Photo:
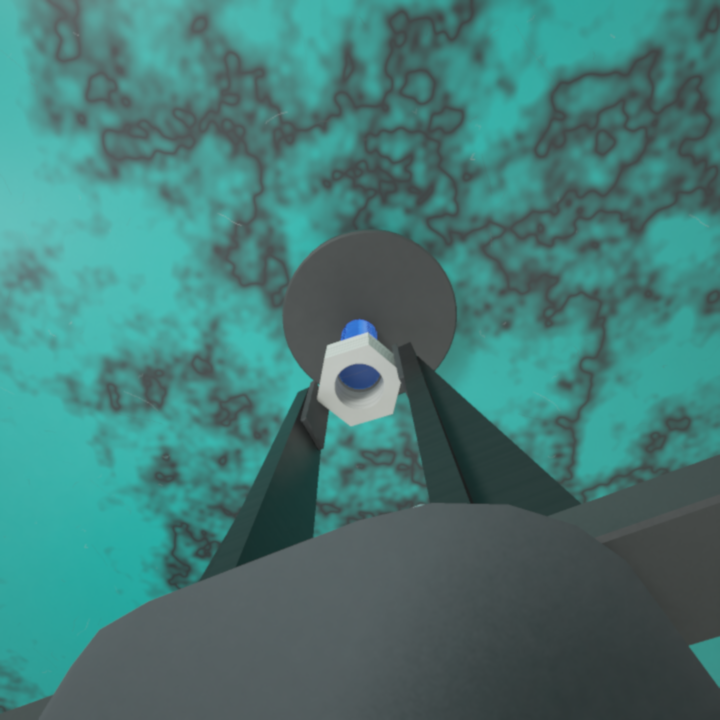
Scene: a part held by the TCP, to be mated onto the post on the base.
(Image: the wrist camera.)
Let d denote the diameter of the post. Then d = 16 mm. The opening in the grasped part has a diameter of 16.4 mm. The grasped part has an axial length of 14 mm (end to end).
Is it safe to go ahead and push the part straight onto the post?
Yes. It's lined up and straight, so slide it straight on.
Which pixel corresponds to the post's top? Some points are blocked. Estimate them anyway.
(359, 370)
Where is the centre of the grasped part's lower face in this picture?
(359, 371)
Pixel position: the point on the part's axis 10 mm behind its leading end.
(359, 382)
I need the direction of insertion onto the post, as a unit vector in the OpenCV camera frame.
[0.00, -0.35, 0.94]
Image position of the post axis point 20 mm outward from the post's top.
(359, 393)
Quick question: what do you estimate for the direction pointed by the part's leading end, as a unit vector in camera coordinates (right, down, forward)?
[0.00, -0.35, 0.94]
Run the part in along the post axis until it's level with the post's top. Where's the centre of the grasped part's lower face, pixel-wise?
(359, 370)
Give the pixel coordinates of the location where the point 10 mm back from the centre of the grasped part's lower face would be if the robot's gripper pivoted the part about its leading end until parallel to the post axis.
(359, 382)
